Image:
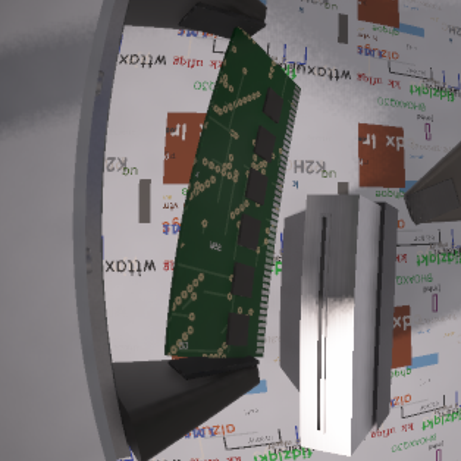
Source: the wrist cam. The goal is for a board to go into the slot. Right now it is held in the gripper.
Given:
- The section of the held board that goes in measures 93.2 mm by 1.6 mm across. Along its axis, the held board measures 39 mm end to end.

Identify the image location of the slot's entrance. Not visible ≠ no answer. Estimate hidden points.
[319, 328]
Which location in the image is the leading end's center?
[277, 211]
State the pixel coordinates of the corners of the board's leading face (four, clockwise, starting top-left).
[296, 95], [300, 94], [264, 349], [260, 349]
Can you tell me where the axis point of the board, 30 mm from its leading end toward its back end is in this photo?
[216, 179]
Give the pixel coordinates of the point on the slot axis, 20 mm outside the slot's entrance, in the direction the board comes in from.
[299, 335]
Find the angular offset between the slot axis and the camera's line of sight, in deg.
25 degrees
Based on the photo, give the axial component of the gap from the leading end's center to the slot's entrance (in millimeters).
40.5 mm
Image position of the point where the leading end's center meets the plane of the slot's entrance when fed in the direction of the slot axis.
[324, 223]
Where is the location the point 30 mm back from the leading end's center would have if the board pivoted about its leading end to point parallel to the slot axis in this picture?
[223, 197]
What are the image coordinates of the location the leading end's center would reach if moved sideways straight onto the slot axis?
[271, 345]
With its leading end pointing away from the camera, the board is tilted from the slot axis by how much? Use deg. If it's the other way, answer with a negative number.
-6
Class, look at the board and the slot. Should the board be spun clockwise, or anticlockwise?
clockwise
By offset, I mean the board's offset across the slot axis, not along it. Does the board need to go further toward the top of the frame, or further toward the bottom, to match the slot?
Further toward the bottom
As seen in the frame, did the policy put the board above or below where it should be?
Above
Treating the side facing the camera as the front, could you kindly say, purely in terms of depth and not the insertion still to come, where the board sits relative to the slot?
In front of it
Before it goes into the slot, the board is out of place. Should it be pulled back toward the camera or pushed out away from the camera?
Pushed out
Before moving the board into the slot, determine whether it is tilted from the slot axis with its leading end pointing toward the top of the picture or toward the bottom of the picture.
Down
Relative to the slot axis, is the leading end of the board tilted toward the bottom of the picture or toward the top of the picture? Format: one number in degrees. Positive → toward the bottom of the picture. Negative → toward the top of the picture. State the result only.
11
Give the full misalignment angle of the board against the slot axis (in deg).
12 degrees
